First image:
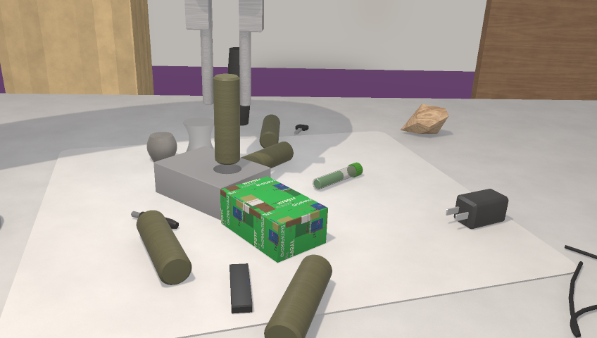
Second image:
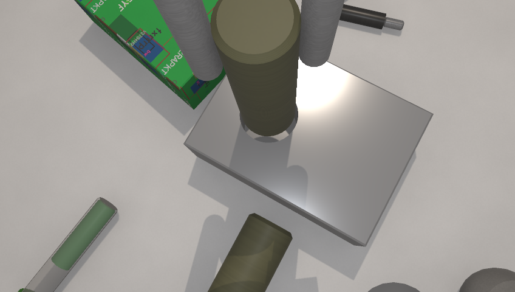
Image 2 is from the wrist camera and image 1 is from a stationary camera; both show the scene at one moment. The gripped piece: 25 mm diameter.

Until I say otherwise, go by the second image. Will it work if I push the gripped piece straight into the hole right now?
Yes. It's lined up and straight, so slide it straight in.
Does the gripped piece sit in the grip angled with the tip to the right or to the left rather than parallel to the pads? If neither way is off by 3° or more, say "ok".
ok
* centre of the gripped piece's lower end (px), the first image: [227, 160]
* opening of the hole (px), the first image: [227, 168]
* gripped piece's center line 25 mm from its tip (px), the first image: [227, 137]
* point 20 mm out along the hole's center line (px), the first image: [227, 149]
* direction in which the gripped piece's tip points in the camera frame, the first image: [-0.04, 0.92, 0.38]
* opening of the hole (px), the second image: [268, 114]
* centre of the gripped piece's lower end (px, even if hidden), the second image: [268, 111]
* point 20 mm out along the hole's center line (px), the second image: [267, 101]
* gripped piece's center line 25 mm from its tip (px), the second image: [265, 93]
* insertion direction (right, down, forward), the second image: [0.06, 0.21, 0.98]
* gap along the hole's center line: 8.0 mm
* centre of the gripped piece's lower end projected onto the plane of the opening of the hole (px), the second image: [268, 115]
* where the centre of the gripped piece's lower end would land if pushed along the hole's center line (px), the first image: [227, 168]
